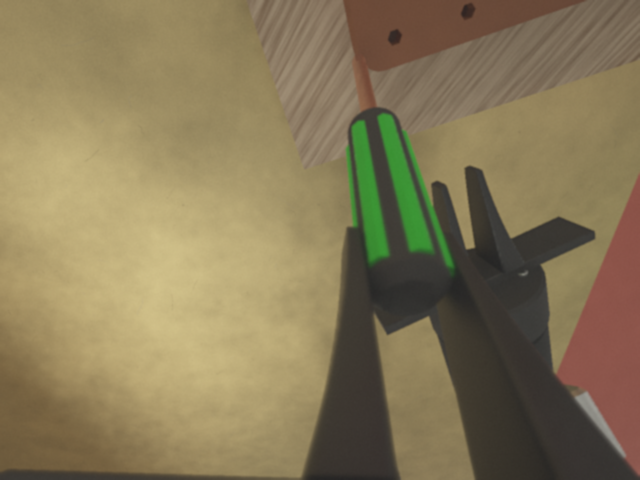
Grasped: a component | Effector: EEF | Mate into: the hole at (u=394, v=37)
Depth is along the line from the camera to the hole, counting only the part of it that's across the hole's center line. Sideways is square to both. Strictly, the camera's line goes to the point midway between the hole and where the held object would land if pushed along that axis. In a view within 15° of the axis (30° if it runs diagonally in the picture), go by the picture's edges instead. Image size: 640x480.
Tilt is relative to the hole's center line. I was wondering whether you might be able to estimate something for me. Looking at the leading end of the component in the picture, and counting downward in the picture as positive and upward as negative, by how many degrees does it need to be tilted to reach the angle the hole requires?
+11°

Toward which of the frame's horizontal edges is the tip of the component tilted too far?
Toward the top edge

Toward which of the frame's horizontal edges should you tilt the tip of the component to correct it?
Toward the bottom edge

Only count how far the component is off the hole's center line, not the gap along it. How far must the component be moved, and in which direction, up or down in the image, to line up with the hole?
16 mm up

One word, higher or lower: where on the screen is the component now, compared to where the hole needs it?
lower

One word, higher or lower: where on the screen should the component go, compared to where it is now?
higher

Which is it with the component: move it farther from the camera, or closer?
Move it farther from the camera, 12 mm.

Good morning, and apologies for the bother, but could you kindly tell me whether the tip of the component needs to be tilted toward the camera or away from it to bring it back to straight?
Toward

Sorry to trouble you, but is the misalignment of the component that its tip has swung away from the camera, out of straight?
Yes
